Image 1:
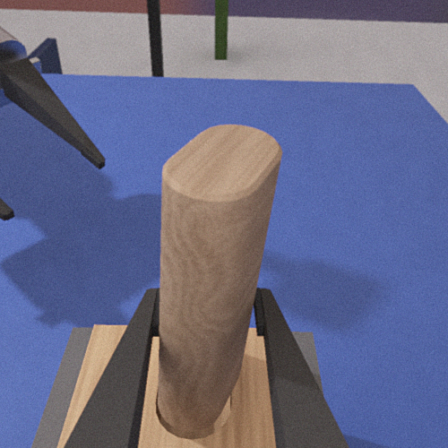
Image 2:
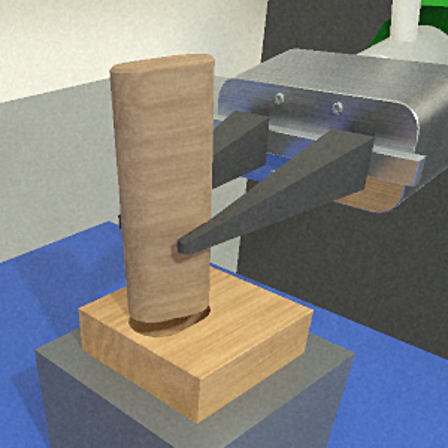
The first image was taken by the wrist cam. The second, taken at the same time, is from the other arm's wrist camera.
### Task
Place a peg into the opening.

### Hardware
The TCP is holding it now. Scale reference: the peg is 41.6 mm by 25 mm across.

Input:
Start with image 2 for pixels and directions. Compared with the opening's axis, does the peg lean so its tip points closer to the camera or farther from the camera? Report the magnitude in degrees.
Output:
3° closer
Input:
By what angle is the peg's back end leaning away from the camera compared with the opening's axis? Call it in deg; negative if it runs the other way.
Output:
3
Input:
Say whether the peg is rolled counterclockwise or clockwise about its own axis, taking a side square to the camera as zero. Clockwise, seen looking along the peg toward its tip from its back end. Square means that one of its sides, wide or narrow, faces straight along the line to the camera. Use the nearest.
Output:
counterclockwise
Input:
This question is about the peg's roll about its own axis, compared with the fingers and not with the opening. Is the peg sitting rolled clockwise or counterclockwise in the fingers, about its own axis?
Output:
clockwise
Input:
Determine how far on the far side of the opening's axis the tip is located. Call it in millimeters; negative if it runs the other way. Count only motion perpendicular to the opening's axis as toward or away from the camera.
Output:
3
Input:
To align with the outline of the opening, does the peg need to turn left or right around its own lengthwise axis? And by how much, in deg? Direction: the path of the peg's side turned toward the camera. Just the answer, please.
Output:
24° right
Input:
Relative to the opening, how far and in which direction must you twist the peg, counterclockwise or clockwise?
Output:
Twist it 24° counterclockwise.
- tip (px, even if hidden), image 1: [200, 383]
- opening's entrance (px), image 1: [195, 382]
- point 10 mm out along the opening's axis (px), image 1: [194, 367]
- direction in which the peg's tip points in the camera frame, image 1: [-0.10, 0.81, 0.58]
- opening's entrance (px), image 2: [169, 315]
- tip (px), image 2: [168, 309]
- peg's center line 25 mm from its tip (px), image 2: [167, 260]
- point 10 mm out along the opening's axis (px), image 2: [170, 297]
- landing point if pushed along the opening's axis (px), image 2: [168, 312]
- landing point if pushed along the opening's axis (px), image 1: [200, 386]
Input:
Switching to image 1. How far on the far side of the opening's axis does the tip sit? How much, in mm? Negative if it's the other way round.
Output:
-2
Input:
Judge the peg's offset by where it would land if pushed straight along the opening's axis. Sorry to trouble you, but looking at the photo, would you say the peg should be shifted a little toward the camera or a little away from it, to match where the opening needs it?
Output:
away
